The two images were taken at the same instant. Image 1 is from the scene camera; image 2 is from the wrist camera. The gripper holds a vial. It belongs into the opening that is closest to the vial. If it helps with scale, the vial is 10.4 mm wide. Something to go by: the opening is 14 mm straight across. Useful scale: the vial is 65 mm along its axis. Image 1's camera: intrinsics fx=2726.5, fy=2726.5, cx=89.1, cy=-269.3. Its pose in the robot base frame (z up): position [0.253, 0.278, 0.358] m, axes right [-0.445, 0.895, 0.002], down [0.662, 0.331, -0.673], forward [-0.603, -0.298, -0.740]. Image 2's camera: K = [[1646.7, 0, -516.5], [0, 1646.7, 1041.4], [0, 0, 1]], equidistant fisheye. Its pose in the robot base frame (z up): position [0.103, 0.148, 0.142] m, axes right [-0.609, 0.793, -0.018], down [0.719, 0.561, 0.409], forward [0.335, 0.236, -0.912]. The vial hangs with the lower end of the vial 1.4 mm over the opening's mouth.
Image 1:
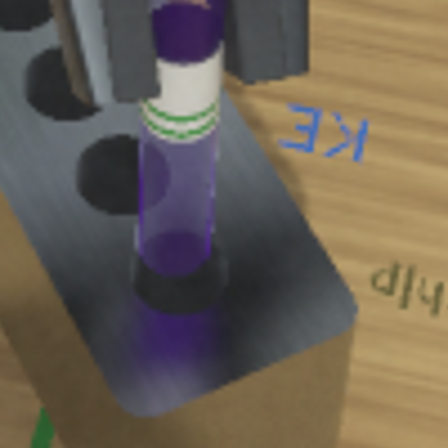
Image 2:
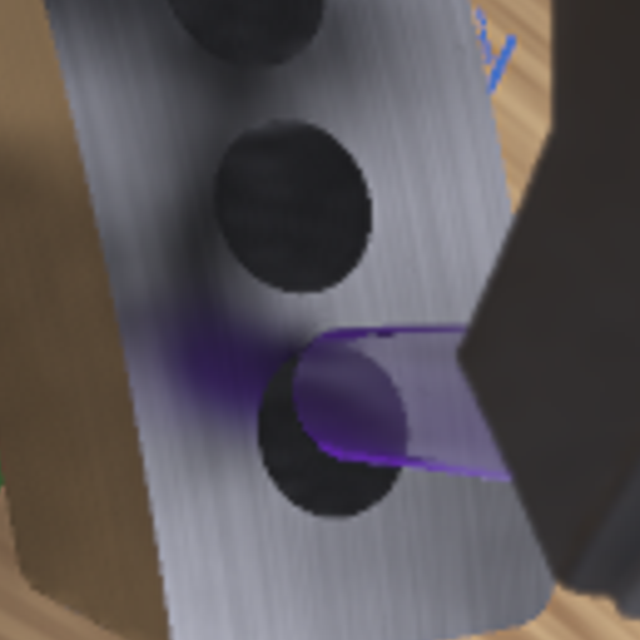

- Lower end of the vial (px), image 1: [173, 248]
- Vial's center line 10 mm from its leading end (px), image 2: [408, 396]
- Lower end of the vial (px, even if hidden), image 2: [345, 393]
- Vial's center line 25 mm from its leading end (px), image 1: [178, 143]
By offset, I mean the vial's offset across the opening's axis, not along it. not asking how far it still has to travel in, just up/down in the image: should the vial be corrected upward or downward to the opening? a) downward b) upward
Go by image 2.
a
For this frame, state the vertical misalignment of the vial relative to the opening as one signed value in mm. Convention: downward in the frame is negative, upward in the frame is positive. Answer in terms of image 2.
+3 mm
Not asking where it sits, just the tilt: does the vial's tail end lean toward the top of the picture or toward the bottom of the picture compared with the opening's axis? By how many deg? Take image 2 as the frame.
2.4° up
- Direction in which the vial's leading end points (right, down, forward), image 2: [0.01, -0.37, 0.93]
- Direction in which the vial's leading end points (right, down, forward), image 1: [0.00, 0.70, 0.71]
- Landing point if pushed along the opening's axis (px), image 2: [337, 392]
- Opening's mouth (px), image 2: [334, 432]
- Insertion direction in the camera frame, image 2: [0.02, -0.41, 0.91]
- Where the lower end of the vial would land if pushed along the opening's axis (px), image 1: [173, 253]
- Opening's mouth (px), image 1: [178, 272]
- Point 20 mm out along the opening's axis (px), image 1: [182, 195]
